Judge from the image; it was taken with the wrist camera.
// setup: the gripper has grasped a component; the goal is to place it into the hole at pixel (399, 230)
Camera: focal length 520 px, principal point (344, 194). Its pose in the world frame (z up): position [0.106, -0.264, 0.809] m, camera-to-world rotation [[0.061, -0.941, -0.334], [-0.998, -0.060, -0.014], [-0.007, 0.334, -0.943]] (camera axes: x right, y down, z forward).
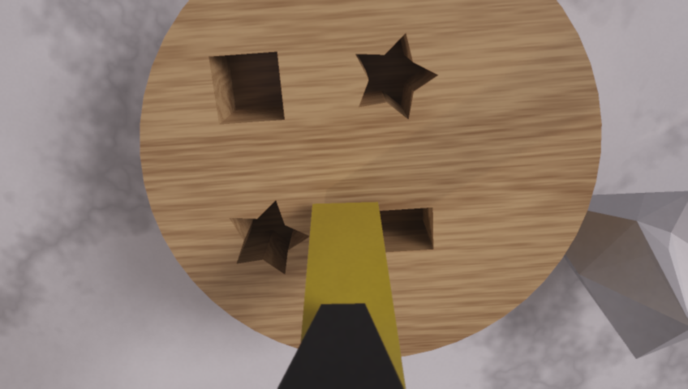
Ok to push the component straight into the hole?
No. Tilt the component's back end 8° toward the viewer, pivoting on its tip. Turn it 3° anticlockwise, as seen from its back end. Shift the component 13 mm to the right and 5 mm away from the viewer. Then slide it straight in.

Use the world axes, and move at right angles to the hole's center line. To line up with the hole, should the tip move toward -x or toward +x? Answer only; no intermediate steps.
-x

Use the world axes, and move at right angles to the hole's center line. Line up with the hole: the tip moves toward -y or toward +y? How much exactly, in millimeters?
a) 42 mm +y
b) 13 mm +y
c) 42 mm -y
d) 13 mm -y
d

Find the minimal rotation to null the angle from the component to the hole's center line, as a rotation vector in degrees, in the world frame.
[-2, 8, 0]

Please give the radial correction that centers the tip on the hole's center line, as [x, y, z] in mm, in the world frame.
[-2.6, -13.3, 0.0]

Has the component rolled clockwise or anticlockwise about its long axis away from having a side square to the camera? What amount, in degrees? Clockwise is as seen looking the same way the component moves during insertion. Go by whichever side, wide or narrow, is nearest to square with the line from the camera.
0°

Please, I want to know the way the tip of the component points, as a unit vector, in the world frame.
[0.13, 0.03, -0.99]

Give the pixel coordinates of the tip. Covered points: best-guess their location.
(345, 218)

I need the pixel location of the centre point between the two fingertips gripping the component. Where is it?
(344, 364)

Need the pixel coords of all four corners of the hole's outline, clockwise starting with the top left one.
(364, 211), (432, 207), (433, 249), (366, 253)

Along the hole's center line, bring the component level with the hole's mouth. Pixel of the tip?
(345, 217)

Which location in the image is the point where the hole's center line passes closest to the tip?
(399, 232)
